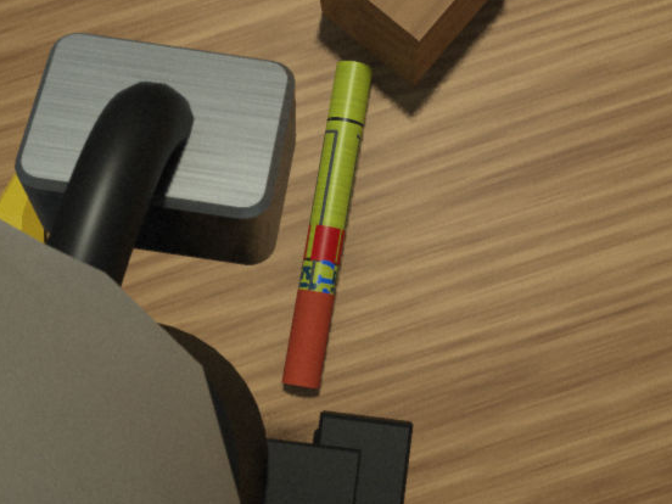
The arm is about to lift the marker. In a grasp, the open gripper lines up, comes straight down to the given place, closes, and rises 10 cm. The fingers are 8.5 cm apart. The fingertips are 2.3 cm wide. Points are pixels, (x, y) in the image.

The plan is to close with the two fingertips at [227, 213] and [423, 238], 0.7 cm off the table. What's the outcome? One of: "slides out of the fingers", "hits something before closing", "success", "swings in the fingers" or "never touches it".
success
